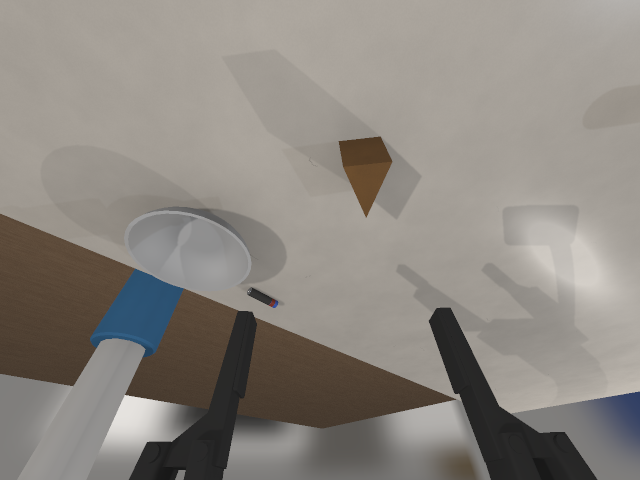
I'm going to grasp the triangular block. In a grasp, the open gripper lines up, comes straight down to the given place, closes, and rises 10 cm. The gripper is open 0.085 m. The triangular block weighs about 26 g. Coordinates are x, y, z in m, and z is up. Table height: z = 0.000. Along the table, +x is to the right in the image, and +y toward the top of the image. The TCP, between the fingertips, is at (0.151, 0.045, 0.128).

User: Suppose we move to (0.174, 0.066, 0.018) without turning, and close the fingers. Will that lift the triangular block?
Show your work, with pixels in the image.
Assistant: Open fingertips: (305, 164) and (421, 163)
Their height above the table: 0.018 m
Way in: clear.
The fingers overlap it by 0.022 m from their tips.
Width at the pads: 0.027 m
Once gripped, the pads press on it about 20° from head-on.
Weight: about 26 g
Center of mass: (362, 169), 0.004 m horizontally from the middle of where it's gripped
The pads can hold that.
Answer: Yes
